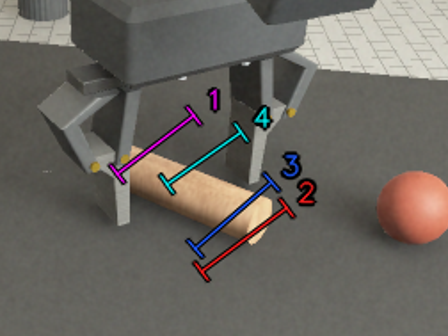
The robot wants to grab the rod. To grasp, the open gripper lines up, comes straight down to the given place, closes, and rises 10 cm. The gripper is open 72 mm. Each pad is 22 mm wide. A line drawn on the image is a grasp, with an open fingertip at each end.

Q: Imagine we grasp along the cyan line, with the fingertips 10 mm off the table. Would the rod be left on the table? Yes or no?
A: Yes
